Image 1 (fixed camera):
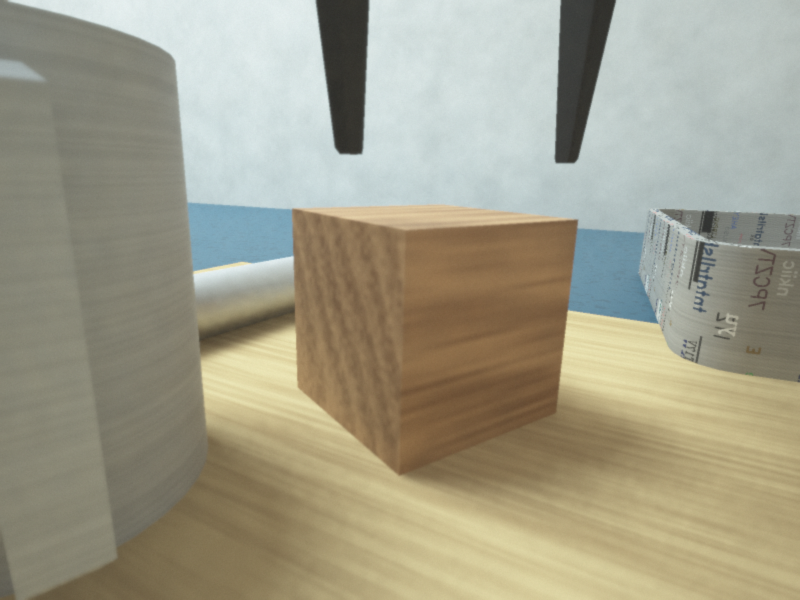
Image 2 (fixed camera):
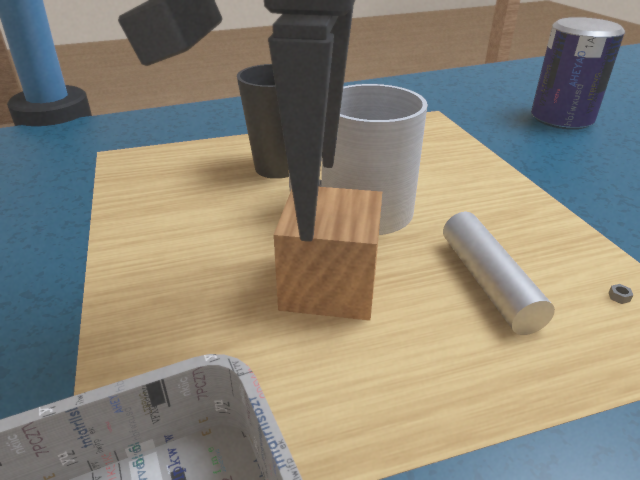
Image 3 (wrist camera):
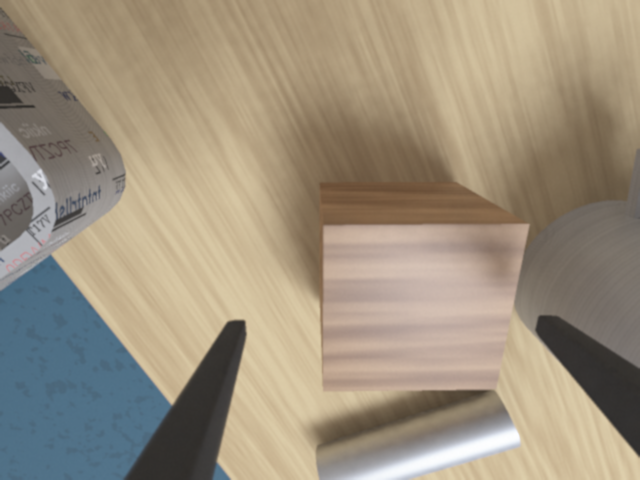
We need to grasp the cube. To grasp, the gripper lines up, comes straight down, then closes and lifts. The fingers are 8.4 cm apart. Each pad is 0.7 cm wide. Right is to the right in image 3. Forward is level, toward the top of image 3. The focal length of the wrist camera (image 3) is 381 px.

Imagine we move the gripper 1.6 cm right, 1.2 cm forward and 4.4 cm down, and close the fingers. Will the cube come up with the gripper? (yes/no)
yes

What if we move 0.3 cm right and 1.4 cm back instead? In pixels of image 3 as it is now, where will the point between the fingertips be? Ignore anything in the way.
[398, 366]

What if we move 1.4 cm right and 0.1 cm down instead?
[440, 323]
